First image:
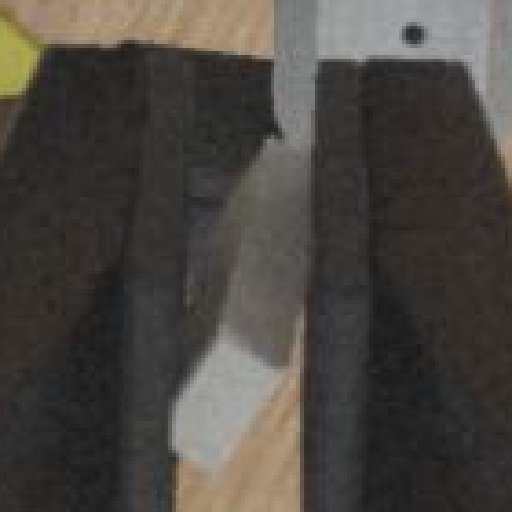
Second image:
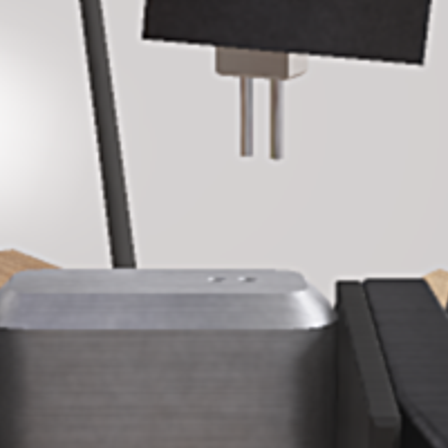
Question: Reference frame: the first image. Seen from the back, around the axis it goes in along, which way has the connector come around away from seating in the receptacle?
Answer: Clockwise
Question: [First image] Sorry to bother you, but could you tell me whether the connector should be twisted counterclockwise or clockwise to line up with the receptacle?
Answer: Counterclockwise
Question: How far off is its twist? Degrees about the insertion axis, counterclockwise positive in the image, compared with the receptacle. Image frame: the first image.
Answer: -29
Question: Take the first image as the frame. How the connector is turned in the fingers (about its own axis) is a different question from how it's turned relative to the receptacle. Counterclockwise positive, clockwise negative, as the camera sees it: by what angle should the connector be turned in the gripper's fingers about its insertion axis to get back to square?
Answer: 29°
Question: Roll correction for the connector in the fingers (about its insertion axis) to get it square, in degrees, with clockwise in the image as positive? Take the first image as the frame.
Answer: -29°
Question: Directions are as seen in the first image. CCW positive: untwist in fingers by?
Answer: +29°
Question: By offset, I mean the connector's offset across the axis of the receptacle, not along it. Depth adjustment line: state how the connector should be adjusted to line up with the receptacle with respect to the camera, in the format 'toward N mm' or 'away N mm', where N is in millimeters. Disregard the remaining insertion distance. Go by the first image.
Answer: toward 1.0 mm
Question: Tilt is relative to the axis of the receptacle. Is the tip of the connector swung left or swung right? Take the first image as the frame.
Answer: It's swung right.
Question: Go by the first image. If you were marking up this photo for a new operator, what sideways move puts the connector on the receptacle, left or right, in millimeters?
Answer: Right, 7.7 mm
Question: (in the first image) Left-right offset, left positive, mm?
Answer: 7.7 mm
